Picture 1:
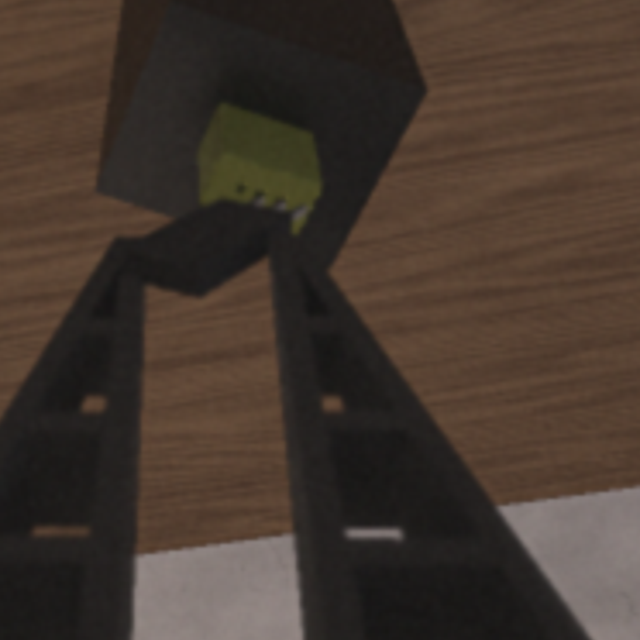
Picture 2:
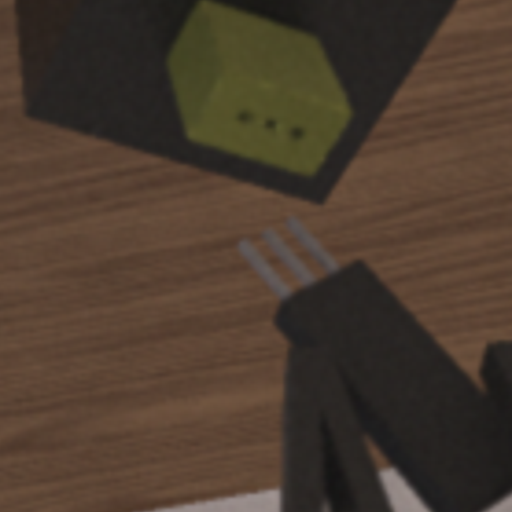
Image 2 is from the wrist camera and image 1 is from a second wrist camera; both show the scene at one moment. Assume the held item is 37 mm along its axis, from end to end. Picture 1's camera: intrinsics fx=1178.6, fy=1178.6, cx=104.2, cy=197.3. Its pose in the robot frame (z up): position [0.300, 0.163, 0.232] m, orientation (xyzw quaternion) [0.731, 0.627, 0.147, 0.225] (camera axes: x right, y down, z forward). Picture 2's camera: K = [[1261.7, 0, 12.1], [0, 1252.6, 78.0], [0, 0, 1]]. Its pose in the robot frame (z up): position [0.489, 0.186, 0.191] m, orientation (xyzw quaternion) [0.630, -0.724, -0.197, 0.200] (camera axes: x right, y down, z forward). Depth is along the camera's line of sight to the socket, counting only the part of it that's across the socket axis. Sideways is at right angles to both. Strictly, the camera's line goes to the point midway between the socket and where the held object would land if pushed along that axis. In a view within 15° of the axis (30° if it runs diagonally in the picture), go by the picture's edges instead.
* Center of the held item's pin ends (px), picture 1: (282, 204)
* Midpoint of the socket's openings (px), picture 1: (260, 195)
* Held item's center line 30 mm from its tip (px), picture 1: (185, 258)
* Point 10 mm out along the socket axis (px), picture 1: (263, 228)
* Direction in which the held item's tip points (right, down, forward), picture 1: [0.54, -0.23, 0.81]
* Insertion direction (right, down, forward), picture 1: [0.07, -0.51, 0.86]
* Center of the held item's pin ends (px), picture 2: (266, 231)
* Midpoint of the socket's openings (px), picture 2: (270, 126)
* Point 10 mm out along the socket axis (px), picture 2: (289, 176)
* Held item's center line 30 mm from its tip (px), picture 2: (450, 443)
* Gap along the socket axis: 12.7 mm
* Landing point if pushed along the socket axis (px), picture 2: (244, 166)
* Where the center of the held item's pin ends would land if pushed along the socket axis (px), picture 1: (277, 163)

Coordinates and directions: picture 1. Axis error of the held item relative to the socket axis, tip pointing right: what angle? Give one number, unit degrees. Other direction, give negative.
26.2

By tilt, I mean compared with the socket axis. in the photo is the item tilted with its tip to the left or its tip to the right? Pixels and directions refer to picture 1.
right

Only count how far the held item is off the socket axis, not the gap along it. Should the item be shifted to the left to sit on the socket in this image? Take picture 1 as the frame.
Yes

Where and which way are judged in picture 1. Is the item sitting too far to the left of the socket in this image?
No

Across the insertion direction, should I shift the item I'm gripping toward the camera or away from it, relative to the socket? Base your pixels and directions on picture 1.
I should shift it away from the camera.

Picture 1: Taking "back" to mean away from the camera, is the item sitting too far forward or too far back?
too far forward

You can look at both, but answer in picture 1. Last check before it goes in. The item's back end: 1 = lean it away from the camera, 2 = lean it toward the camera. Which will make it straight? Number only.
1

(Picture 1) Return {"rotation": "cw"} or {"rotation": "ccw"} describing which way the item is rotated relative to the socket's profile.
{"rotation": "ccw"}

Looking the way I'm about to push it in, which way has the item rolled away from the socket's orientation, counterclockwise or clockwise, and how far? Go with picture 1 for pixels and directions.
Counterclockwise, 22.1°.

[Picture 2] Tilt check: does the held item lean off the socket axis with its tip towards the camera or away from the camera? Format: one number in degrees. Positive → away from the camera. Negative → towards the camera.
-25.2

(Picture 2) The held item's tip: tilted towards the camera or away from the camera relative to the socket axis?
Towards

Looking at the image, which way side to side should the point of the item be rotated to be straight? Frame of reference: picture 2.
Right

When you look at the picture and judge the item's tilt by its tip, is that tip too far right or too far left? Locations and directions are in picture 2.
The tip is too far left.
